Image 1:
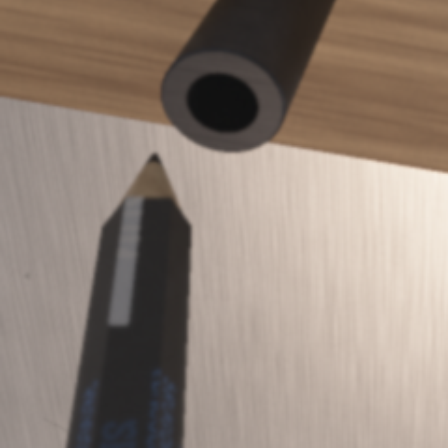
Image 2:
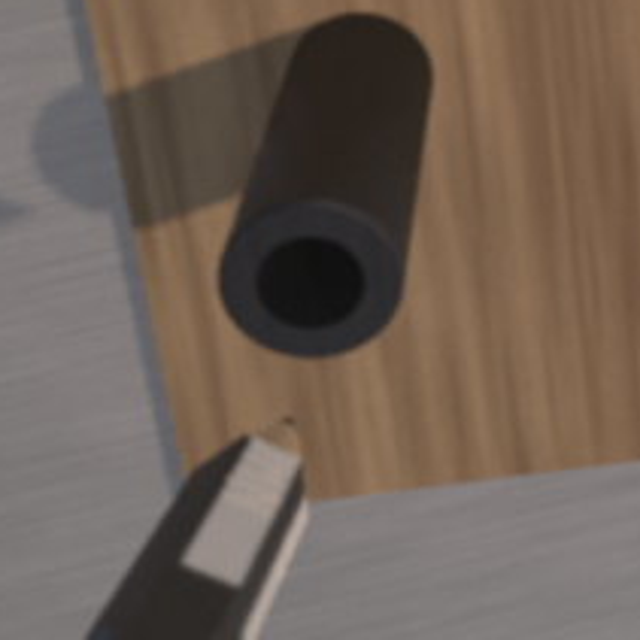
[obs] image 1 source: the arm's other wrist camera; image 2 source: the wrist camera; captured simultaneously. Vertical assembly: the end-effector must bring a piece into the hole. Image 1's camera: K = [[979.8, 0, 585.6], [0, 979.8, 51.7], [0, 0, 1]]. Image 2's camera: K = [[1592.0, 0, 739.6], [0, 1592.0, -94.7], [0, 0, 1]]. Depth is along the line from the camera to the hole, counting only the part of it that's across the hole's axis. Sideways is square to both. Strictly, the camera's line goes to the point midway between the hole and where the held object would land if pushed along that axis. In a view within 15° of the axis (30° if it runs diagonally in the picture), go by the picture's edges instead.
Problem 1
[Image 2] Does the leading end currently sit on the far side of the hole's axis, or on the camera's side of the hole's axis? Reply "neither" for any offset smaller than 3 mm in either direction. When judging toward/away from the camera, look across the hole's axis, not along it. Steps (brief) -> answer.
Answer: Image 2: leading end at (288, 422), hole at (310, 283)
Image 1: leading end at (154, 155), hole at (222, 103)
Let g be the gap along the axis, d the offset away from image 2's camera, and s the offset to the right in image 2
s ≈ 0.9 mm
In image 2 it looks 11.0 mm out along the axis: 0.54 g + 0.84 d = 11.0
In image 1 it looks -3.9 mm across the axis (right is positive): -1.0 d - 0.01 s = -3.9
Solving: g = 14.3 mm, d = 3.9 mm
So: far side
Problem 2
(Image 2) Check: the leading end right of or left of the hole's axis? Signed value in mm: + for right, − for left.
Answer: +0.9
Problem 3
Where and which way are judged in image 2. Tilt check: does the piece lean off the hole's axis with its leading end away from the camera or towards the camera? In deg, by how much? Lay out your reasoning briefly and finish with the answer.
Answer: If it were straight, the piece would be seen about 37° from end-on
It's seen about 24° from end-on
Its back end leans 37 - 24 = 13° towards the camera, so its leading end points away from the camera
So: 13° away
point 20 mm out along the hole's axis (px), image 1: (173, 193)
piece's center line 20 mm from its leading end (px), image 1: (143, 266)
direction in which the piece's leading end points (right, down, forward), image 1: [-0.31, -0.48, 0.82]
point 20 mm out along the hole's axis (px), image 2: (275, 425)
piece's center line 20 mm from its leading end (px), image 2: (228, 534)
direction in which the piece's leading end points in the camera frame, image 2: [-0.07, -0.06, 1.00]
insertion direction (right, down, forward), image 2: [-0.12, -0.32, 0.94]
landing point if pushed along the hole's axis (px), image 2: (312, 322)
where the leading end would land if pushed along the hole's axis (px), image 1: (191, 95)
